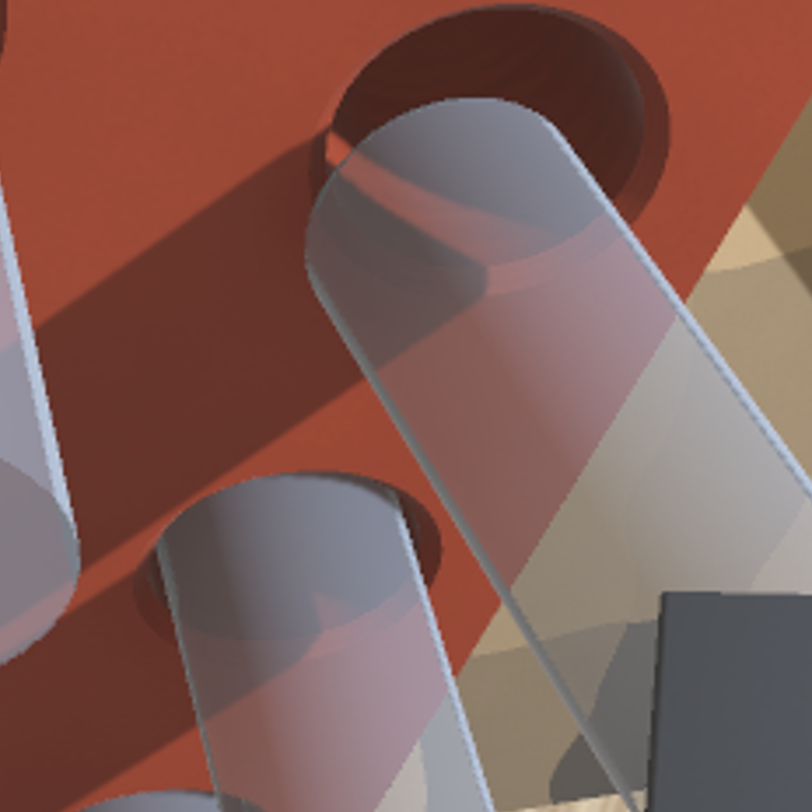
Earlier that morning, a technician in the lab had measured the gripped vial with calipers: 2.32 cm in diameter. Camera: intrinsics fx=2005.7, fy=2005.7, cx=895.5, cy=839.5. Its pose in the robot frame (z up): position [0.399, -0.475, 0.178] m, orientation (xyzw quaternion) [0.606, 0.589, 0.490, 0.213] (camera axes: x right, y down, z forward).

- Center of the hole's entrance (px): [495, 160]
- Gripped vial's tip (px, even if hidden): [441, 217]
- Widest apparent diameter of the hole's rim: 324 px
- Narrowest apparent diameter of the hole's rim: 251 px
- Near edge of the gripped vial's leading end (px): [402, 118]
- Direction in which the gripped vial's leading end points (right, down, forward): [-0.51, -0.76, 0.41]
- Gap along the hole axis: 2.1 mm
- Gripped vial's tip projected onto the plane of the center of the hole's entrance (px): [434, 199]
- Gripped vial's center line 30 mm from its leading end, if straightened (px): [542, 506]

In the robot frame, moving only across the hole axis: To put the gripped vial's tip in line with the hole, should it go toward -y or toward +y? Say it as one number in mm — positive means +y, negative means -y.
4.9

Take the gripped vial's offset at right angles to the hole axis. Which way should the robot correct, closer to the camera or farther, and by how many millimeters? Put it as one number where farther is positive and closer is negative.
-1.9 mm

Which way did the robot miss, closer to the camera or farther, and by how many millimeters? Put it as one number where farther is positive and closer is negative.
+1.9 mm

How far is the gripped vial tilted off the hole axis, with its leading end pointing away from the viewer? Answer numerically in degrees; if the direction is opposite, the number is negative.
0

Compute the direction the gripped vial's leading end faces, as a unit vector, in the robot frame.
[0.05, -0.18, -0.98]

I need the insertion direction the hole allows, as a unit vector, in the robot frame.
[0.00, 0.00, -1.00]

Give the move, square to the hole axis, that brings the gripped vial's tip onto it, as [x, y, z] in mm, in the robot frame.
[-3.2, 4.9, 0.0]

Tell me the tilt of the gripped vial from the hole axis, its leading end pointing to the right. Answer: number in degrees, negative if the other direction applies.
-11
